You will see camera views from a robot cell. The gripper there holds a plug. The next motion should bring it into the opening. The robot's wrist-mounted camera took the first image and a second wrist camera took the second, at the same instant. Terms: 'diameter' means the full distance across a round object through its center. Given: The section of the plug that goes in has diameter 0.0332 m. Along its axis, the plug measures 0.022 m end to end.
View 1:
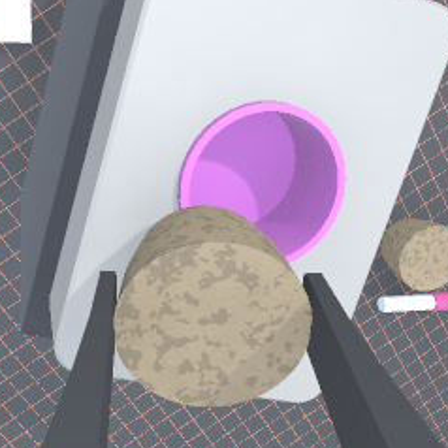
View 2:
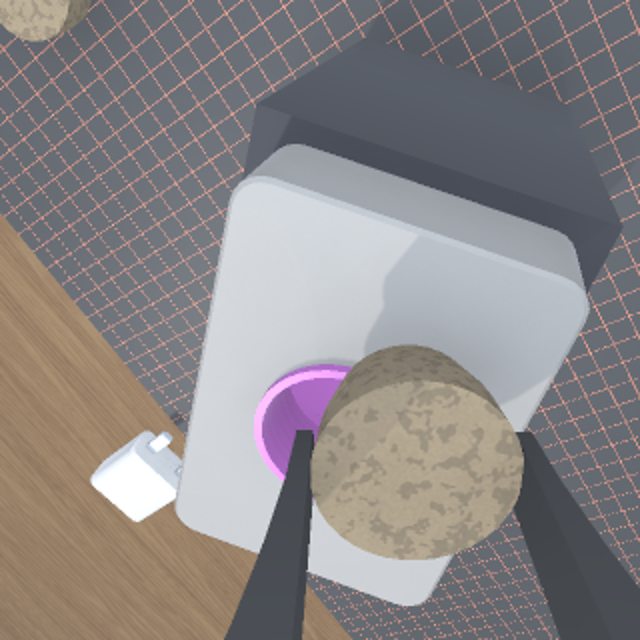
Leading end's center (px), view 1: [202, 265]
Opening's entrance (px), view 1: [264, 189]
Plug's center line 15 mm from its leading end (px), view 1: [208, 306]
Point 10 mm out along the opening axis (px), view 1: [283, 203]
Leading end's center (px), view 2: [405, 410]
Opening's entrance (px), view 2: [336, 443]
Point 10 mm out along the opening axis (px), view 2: [326, 474]
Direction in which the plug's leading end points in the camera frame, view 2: [0.01, -0.39, 0.92]
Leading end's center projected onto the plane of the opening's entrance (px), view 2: [408, 396]
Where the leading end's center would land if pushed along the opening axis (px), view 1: [196, 257]
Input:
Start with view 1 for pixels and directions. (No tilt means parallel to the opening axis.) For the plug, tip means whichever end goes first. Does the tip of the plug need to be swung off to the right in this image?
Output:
No.
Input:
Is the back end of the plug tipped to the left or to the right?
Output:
left
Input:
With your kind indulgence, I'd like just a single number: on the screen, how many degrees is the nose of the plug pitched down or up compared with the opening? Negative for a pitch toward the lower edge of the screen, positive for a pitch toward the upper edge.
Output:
+7°
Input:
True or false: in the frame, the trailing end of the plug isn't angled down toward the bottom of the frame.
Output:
False
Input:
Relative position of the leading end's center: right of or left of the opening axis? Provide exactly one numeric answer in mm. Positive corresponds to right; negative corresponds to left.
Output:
-15
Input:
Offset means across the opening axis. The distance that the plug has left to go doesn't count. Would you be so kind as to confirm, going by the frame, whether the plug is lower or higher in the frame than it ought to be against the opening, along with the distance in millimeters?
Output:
Lower, 15 mm
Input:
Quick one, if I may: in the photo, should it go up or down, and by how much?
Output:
Up, 15 mm
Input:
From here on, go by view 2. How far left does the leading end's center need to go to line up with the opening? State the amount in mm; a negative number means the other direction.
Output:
12
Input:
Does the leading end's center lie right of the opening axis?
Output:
Yes
